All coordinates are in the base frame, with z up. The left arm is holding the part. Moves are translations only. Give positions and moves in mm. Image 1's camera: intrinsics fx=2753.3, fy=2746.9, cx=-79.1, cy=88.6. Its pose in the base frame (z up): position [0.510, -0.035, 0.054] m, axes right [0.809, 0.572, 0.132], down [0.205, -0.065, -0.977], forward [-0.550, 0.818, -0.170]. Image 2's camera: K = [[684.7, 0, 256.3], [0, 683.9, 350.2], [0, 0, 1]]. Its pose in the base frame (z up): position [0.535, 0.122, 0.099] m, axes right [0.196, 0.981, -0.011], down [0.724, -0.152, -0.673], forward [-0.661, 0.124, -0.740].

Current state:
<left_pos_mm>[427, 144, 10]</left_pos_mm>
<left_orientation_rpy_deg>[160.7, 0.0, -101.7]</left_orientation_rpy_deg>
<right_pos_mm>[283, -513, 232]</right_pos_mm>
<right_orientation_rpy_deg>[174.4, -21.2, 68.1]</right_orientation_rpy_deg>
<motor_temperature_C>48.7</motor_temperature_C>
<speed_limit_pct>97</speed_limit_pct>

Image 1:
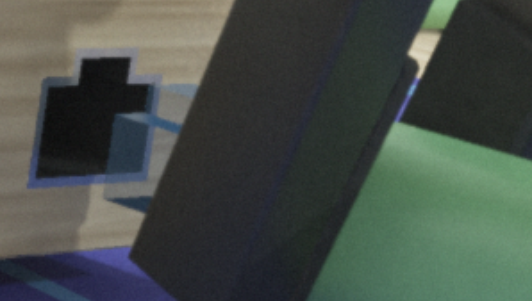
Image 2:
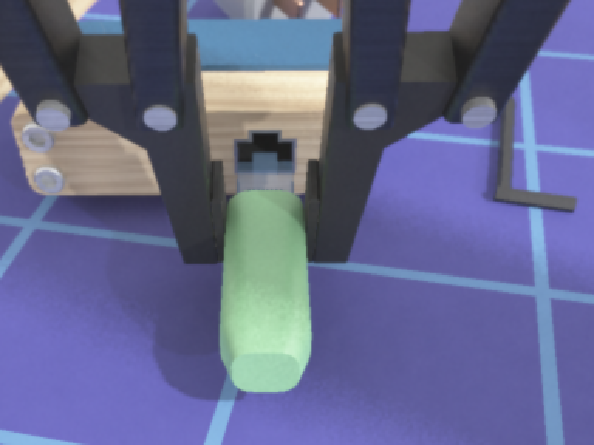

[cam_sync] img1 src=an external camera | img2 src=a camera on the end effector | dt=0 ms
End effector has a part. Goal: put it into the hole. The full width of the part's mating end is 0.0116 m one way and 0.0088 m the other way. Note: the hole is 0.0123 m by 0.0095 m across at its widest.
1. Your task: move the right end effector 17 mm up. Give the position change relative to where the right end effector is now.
[0, 0, 17]
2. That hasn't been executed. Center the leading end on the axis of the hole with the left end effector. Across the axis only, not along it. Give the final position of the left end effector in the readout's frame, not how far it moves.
[427, 144, 10]
